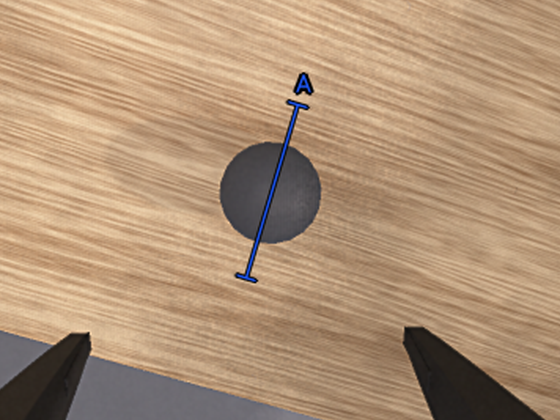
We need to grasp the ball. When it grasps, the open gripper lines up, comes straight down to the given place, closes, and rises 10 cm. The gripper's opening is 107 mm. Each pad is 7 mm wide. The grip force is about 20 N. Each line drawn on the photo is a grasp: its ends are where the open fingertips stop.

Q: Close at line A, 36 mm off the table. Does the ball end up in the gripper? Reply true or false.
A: true
